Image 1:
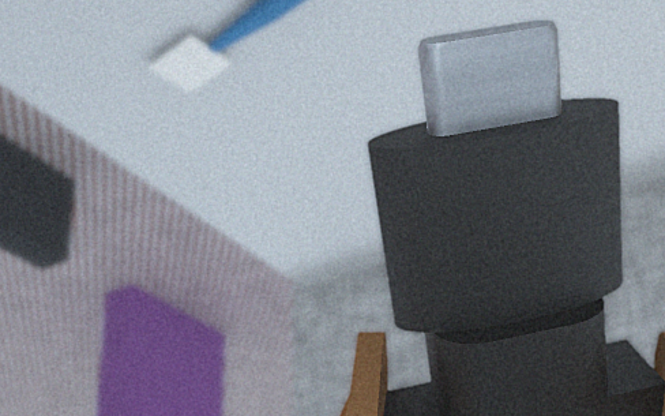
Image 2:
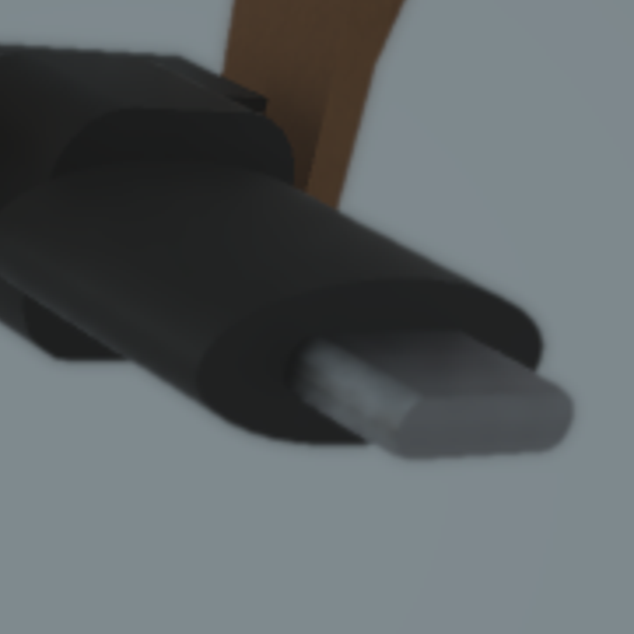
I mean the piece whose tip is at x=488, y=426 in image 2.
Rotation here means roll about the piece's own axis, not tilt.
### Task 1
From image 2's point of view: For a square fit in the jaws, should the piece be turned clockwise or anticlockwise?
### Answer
clockwise
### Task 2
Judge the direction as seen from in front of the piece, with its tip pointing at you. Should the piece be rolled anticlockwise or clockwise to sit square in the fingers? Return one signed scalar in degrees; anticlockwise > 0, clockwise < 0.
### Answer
-15
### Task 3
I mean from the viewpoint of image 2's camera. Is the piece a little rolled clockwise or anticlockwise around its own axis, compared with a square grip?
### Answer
anticlockwise
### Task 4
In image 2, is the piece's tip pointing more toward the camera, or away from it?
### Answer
toward
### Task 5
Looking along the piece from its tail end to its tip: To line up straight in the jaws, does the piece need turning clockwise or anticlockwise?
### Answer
anticlockwise
